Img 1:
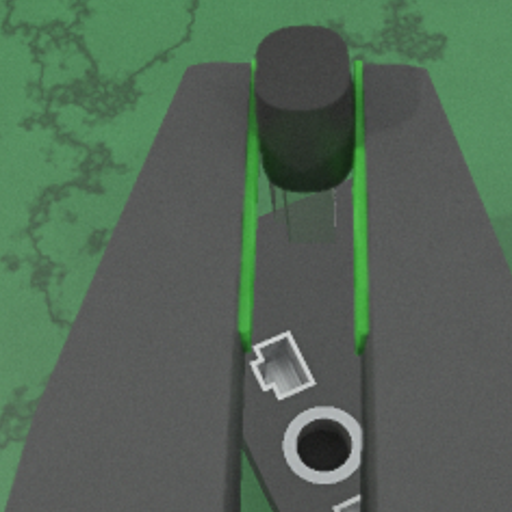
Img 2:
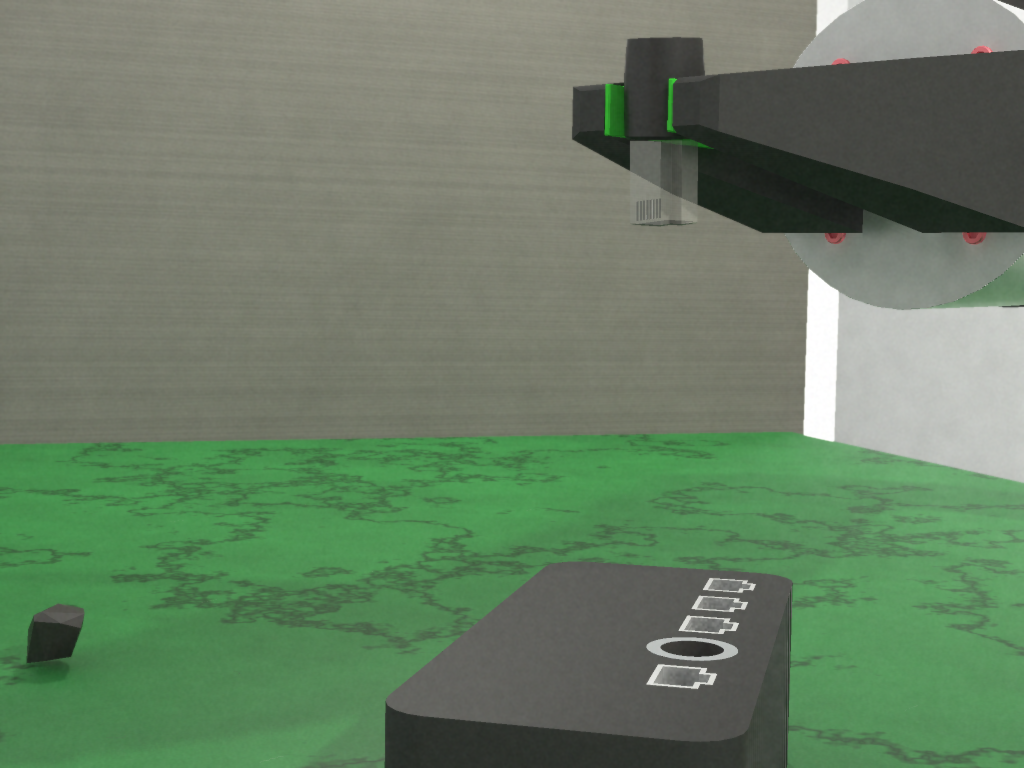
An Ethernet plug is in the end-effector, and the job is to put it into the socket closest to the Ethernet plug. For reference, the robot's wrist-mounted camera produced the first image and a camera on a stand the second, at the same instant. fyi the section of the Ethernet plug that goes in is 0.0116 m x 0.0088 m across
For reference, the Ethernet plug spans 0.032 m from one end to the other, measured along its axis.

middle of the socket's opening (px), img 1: [284, 365]
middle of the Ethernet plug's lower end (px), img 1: [312, 209]
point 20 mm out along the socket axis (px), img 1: [283, 340]
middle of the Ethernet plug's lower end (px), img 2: [663, 223]
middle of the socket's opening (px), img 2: [677, 676]
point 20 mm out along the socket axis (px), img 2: [680, 568]
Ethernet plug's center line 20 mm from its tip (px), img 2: [664, 109]
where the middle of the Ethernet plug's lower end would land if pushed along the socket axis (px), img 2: [653, 672]
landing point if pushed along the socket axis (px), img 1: [304, 361]
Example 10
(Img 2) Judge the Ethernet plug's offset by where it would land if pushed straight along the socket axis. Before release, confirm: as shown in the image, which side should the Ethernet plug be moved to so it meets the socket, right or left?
Right
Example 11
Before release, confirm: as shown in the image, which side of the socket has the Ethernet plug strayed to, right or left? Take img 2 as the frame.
Left
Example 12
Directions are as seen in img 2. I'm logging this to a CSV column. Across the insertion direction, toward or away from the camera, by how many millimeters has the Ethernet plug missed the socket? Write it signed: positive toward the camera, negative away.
-2
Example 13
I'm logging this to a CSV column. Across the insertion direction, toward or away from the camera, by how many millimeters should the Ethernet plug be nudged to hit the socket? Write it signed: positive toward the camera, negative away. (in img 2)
2
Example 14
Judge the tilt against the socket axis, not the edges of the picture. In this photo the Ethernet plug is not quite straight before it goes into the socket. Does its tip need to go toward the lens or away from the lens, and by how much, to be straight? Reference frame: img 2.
Toward the lens, 8°
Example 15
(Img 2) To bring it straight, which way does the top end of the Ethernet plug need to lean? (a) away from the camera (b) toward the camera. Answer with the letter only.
a
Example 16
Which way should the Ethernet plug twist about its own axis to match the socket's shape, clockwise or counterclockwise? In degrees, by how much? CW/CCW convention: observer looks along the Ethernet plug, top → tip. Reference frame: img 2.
counterclockwise, 26 degrees
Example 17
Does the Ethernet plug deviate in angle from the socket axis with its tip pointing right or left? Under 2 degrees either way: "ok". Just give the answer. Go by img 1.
right
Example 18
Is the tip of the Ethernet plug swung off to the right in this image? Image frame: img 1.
Yes.
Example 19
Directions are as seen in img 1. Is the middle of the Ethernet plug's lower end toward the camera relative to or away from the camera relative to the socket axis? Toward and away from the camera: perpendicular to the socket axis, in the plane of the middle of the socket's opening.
away
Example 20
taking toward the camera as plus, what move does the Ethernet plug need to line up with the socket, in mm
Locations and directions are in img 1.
+1 mm
